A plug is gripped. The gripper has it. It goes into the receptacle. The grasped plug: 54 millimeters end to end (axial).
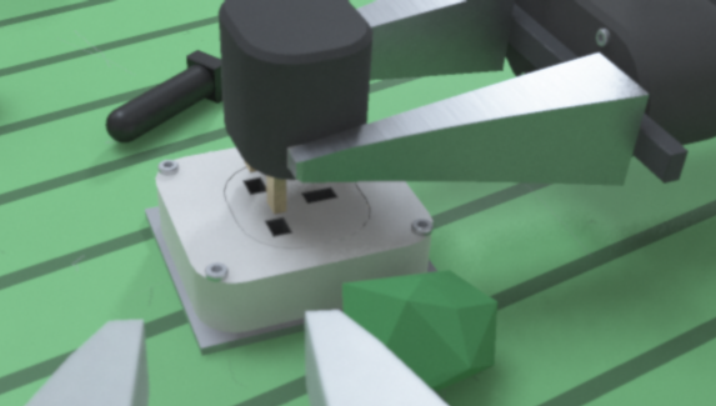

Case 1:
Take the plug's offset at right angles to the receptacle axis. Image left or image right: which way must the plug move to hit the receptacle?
Image right
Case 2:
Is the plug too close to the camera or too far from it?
Too far
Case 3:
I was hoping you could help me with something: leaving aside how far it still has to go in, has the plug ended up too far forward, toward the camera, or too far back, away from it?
back
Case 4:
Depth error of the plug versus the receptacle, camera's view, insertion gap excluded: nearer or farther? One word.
farther
